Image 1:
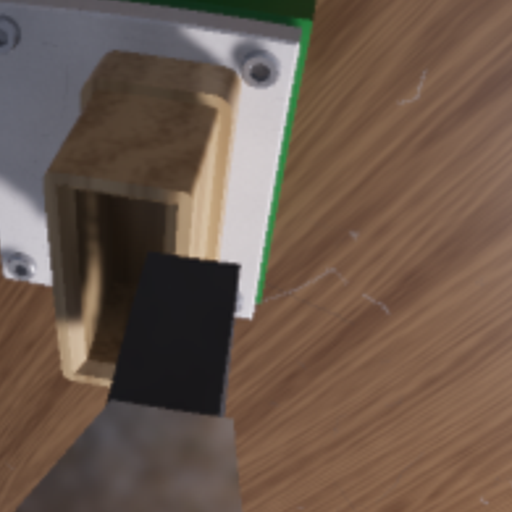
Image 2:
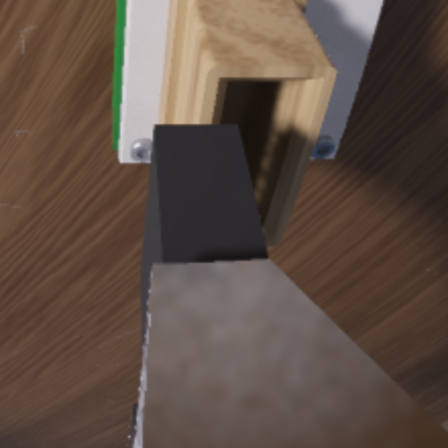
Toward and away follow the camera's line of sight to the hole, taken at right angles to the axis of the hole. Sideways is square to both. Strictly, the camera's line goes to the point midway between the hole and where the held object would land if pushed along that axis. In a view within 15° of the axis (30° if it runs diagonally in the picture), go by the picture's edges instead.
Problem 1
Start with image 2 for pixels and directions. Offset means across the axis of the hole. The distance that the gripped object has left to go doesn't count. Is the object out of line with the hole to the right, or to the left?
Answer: left

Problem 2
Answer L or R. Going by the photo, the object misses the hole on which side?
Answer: L

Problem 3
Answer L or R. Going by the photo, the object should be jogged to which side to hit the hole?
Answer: R
